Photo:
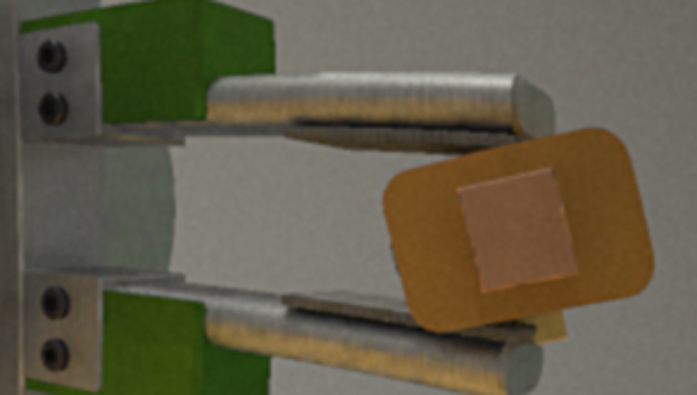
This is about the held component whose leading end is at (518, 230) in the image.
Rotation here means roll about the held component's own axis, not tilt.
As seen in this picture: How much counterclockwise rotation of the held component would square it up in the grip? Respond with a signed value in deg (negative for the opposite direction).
-18
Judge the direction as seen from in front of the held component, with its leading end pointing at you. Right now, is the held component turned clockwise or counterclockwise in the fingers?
Counterclockwise
